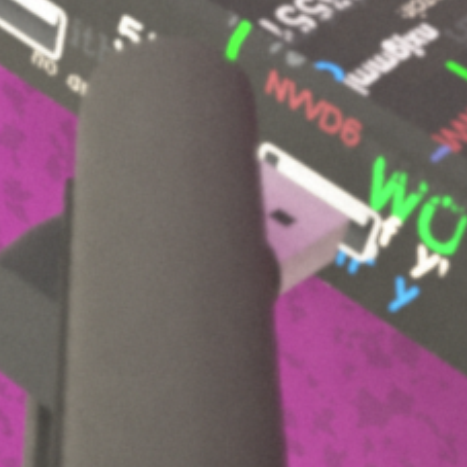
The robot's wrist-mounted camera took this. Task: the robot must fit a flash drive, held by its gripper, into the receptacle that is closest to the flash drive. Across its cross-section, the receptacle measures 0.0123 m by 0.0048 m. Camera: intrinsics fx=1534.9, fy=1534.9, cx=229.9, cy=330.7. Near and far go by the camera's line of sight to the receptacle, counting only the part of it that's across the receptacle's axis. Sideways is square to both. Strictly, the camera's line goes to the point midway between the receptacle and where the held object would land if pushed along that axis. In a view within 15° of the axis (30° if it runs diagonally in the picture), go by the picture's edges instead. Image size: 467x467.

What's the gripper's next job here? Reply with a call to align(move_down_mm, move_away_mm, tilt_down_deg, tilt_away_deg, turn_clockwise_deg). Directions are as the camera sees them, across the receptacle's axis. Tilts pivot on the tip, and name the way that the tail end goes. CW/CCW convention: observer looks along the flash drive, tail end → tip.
align(1.6, 5.2, 4, 7, 0)
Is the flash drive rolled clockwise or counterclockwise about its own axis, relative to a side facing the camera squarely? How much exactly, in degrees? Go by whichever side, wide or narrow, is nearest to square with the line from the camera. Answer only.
32.1° counterclockwise
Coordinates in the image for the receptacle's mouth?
(314, 202)
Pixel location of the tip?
(285, 200)
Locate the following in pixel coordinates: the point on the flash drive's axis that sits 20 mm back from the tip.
(140, 284)
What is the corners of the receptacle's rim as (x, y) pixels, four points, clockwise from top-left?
(266, 146), (378, 218), (362, 258), (254, 186)
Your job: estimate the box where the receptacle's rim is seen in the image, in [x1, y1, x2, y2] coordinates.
[254, 146, 378, 258]
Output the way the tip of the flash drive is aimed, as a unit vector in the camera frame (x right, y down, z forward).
[0.56, -0.37, 0.74]
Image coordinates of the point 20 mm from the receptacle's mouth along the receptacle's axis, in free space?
(177, 307)
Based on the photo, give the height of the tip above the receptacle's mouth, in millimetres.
8.2
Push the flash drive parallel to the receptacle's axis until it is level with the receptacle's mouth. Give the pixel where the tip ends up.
(338, 160)
